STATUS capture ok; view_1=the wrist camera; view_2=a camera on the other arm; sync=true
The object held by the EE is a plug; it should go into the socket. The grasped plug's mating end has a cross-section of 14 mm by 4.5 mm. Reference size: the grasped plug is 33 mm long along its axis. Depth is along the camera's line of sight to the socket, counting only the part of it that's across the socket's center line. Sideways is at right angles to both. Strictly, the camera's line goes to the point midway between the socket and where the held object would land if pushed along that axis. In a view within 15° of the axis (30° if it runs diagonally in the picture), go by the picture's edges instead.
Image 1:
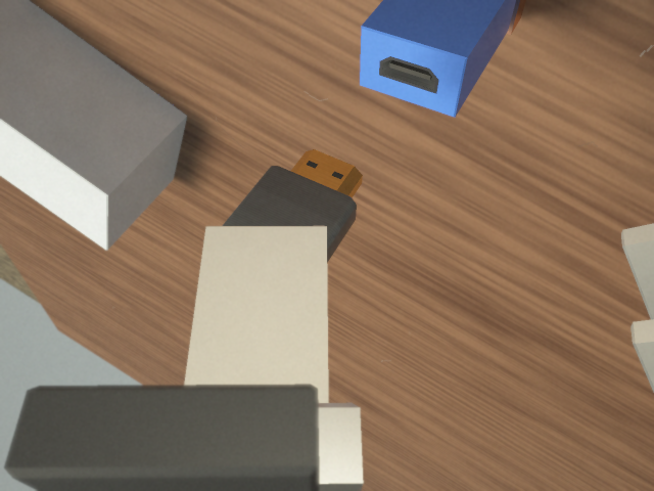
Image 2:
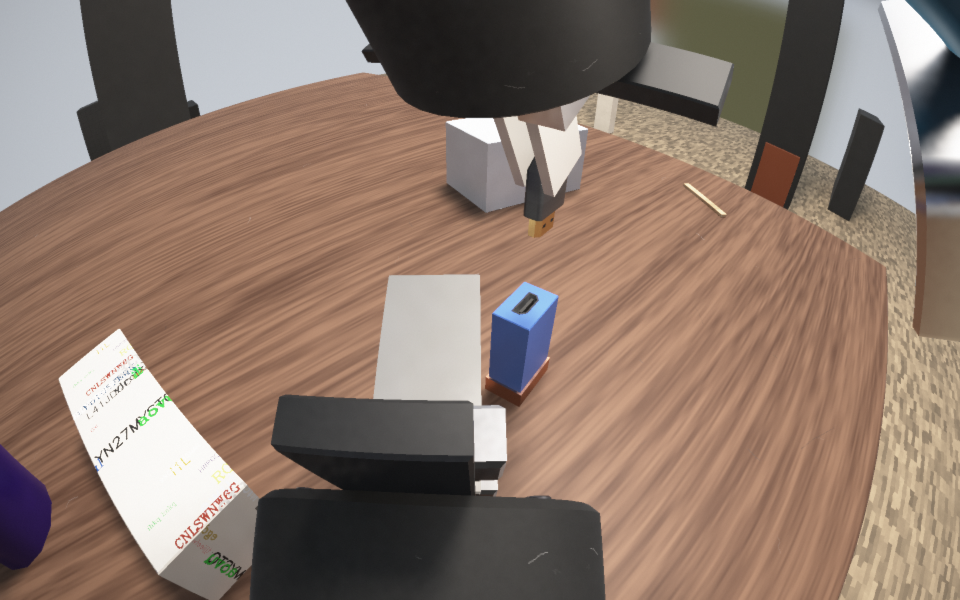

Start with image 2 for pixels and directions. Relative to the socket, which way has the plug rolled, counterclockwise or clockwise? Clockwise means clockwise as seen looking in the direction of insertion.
Clockwise
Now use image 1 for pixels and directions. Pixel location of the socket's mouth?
(408, 73)
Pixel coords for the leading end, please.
(334, 163)
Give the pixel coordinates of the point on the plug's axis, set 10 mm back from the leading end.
(311, 195)
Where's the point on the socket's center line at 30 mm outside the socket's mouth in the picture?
(354, 149)
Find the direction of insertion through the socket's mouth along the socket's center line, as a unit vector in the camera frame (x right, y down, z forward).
[0.48, -0.72, 0.50]
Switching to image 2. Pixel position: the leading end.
(541, 230)
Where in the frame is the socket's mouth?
(526, 303)
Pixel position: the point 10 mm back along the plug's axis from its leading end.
(544, 207)
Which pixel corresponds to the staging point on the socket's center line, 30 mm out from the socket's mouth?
(533, 246)
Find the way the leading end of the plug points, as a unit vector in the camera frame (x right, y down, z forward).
[-0.02, 0.77, 0.64]
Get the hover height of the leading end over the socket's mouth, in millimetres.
38.3
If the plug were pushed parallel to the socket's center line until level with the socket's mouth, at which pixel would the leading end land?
(532, 305)
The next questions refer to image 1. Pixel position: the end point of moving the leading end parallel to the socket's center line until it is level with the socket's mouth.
(407, 64)
